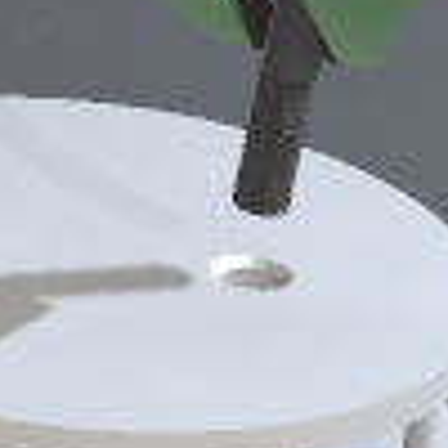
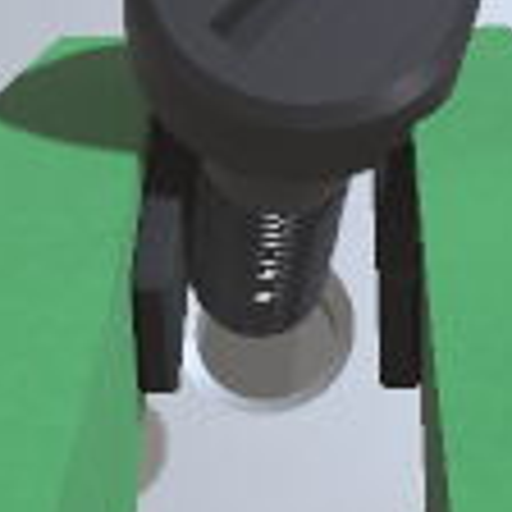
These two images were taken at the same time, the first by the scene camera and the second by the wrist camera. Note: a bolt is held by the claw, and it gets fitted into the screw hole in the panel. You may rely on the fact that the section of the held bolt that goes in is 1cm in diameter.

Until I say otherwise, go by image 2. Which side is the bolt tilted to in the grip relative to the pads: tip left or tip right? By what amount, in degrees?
5° left
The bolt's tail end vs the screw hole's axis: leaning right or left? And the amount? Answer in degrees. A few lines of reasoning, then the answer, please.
Tip at (257, 275)
30 mm back along its center line: (282, 112)
If it were straight, that would be at (234, 115)
The difference has a component of 47.3 px right
At about 16.58 px/mm, that's 47.3 / 16.58 = 2.9 mm
Its tail end leans asin(2.9 / 30) = 6° that way, so its tip points left
Answer: 6° right
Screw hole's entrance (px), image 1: (251, 272)
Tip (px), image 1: (259, 205)
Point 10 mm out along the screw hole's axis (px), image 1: (258, 218)
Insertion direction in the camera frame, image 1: [-0.03, 0.93, 0.36]
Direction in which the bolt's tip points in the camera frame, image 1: [-0.12, 0.91, 0.39]
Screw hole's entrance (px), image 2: (264, 326)
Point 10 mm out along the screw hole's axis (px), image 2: (258, 285)
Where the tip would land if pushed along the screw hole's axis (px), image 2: (264, 326)
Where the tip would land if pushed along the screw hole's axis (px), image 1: (252, 272)
